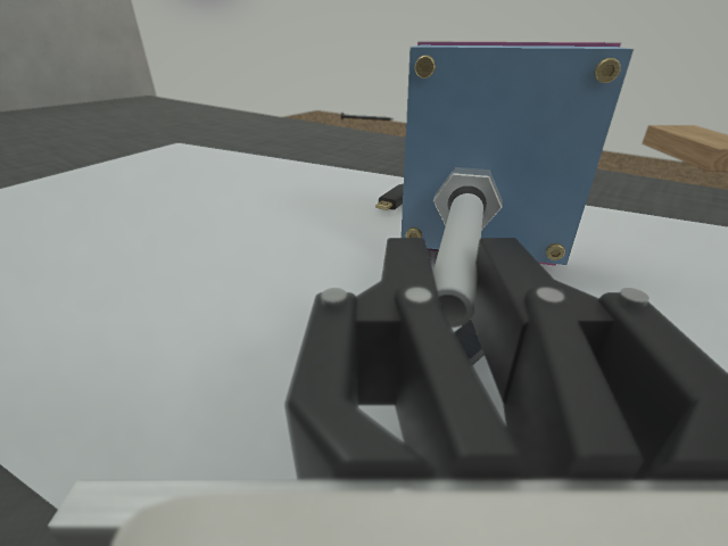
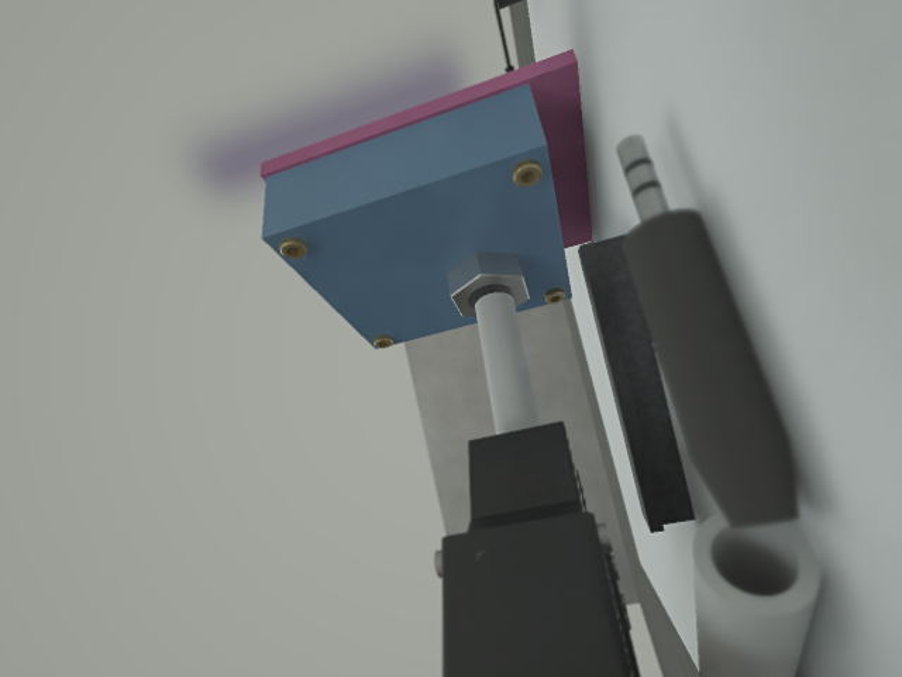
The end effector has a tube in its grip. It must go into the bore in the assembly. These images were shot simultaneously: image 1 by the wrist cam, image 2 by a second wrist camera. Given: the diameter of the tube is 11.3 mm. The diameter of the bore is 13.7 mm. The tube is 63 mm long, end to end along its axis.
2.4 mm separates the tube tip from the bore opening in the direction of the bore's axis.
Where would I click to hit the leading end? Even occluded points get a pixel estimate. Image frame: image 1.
[467, 208]
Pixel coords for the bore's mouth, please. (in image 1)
[466, 204]
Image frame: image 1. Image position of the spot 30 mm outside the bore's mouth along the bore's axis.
[459, 239]
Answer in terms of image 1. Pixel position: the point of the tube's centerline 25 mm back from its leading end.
[461, 238]
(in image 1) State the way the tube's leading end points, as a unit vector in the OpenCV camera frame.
[0.27, -0.53, 0.81]
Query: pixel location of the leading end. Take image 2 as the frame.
[494, 303]
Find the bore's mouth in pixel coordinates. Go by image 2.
[490, 298]
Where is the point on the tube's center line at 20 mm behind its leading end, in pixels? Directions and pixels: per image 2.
[506, 365]
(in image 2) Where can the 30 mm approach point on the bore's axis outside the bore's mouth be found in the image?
[508, 392]
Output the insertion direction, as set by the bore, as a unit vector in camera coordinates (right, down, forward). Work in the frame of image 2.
[-0.12, -0.88, 0.45]
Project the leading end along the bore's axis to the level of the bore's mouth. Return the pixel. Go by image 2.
[493, 296]
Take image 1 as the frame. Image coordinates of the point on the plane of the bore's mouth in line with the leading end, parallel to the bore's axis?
[467, 206]
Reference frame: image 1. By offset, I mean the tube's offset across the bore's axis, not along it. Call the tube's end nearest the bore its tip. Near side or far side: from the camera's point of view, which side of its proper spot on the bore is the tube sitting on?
Far side
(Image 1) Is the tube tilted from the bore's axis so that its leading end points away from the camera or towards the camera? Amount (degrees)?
0°
